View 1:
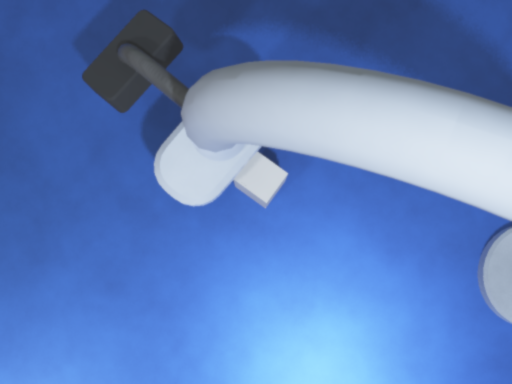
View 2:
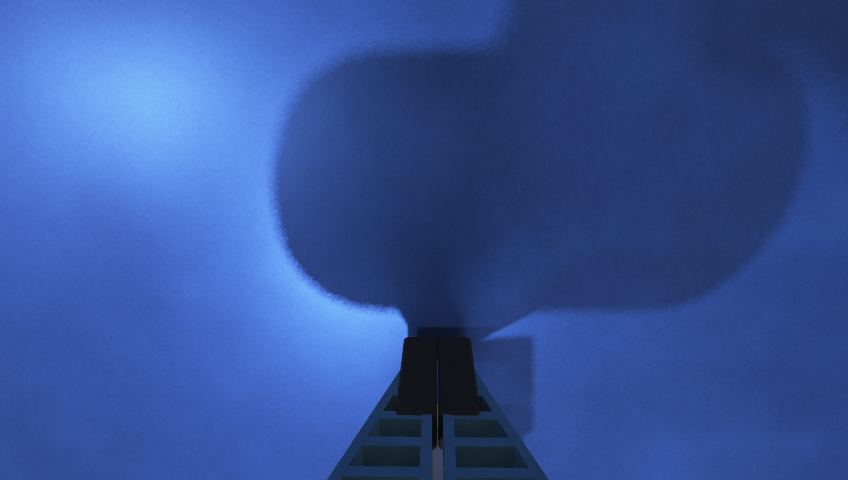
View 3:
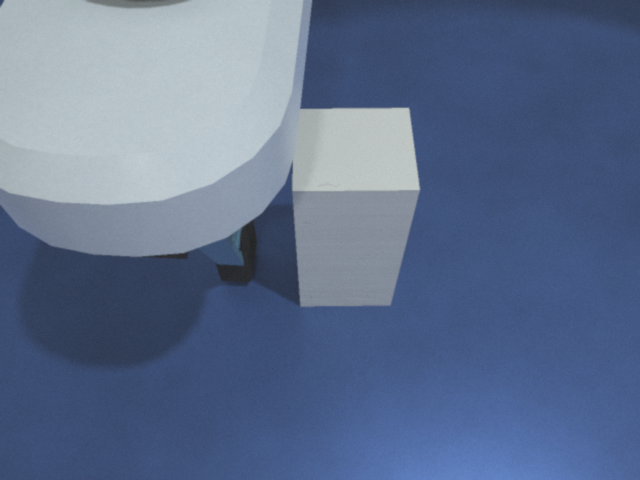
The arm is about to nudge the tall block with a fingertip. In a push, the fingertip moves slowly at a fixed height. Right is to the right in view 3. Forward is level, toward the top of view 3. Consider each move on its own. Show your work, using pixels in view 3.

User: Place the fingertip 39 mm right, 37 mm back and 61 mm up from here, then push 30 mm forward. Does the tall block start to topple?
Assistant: Center of mass: [348, 219]
Path: [359, 269] to [353, 171]
The push is 65 mm up, and the edge of the base is 14 mm past the center of mass.
Tipping takes table friction over about 0.2, and most tables have more.
Answer: Yes

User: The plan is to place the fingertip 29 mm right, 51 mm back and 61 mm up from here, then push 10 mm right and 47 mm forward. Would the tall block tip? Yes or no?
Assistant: Center of mass: [348, 219]
Path: [316, 320] to [352, 160]
The push is 65 mm up, and the edge of the base is 15 mm past the center of mass.
Tipping takes table friction over about 0.2, and most tables have more.
Answer: Yes
